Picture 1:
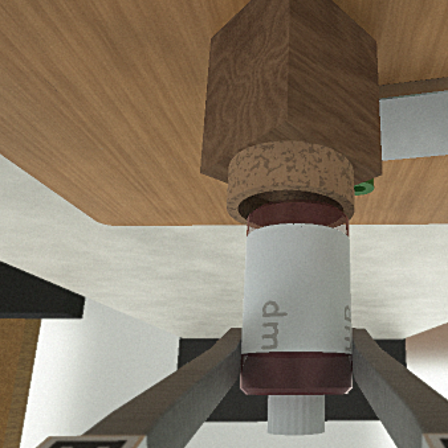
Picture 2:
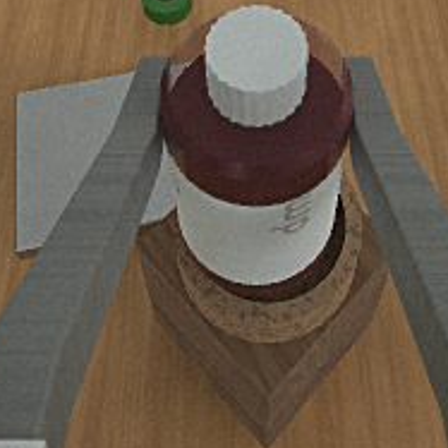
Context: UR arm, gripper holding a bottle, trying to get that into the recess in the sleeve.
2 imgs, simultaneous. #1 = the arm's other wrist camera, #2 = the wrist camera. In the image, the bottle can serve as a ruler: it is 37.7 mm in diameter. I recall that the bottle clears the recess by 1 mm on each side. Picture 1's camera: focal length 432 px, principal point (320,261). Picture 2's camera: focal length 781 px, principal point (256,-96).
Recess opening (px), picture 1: (291,212)
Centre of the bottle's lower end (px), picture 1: (298,217)
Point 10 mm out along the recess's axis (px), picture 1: (290,237)
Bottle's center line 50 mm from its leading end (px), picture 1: (296,353)
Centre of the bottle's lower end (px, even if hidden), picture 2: (256,218)
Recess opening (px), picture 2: (267,219)
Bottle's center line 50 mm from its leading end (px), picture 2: (256,117)
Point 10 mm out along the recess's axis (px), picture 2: (267,202)
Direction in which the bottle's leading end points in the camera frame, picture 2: [0.00, 0.70, 0.71]
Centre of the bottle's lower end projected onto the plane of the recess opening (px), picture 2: (256,222)
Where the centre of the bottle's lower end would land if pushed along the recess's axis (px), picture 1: (298,211)
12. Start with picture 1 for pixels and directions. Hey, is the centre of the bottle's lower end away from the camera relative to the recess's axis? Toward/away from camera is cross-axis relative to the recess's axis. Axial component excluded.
No
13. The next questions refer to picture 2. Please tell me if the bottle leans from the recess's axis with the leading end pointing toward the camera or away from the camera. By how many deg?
0 deg
